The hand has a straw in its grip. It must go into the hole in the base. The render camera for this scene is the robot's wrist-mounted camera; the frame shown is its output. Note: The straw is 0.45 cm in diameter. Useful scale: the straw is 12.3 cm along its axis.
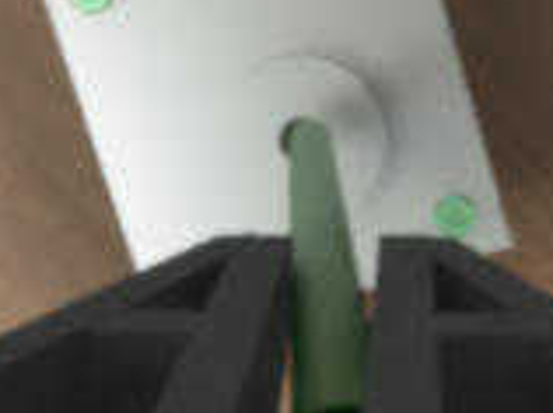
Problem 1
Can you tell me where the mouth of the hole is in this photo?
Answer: [301, 140]

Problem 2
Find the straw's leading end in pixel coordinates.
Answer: [309, 139]

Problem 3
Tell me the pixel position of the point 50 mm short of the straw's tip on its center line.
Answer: [317, 205]

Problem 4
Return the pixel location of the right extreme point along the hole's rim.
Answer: [325, 140]

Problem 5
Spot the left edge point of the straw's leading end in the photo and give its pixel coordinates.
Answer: [289, 139]

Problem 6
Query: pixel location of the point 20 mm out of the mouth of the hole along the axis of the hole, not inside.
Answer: [294, 162]

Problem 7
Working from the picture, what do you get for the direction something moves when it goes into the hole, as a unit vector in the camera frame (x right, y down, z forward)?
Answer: [-0.03, -0.21, 0.98]

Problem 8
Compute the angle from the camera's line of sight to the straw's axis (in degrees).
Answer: 6°

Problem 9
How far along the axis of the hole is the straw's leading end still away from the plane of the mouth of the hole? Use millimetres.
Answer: Hard to tell from nearly end-on: roughly 0 to 19 mm. A side view would settle it.

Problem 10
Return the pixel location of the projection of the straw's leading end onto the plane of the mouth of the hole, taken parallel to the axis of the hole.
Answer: [312, 130]

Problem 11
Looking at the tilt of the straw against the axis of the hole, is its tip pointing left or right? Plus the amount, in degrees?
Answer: left, 3°

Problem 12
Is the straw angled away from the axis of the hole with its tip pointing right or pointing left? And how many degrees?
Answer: left, 3°

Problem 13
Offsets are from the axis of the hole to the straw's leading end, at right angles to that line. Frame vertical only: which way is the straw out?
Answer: Toward the top

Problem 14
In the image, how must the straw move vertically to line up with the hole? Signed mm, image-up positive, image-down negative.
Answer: -1 mm

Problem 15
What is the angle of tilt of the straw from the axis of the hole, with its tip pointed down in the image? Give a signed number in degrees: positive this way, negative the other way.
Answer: 0
